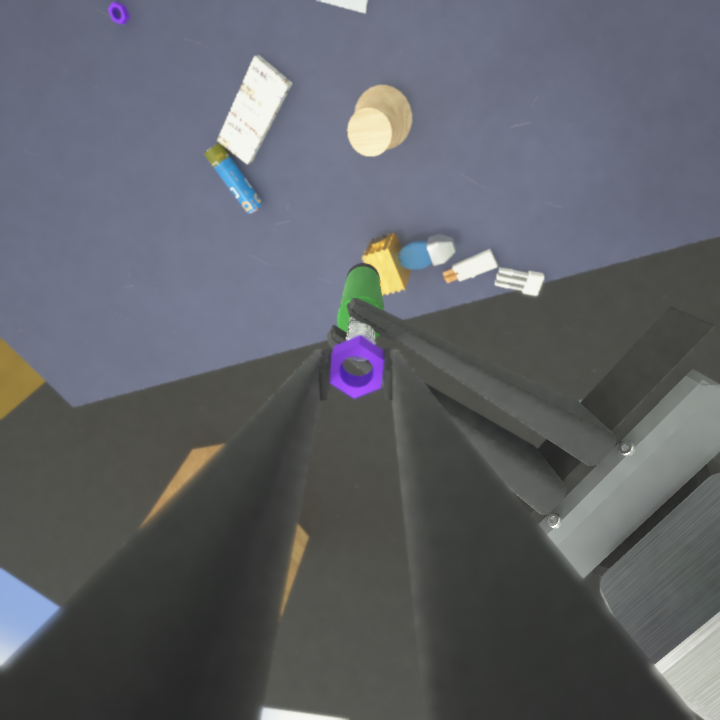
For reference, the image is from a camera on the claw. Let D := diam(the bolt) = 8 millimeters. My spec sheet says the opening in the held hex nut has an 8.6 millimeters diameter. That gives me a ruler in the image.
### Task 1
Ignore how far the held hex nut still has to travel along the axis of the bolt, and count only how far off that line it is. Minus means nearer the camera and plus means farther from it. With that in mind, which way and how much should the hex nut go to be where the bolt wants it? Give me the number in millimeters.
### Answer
-4 mm

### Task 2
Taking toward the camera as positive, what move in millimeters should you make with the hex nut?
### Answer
4 mm

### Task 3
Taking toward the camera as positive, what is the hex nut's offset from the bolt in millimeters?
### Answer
-4 mm
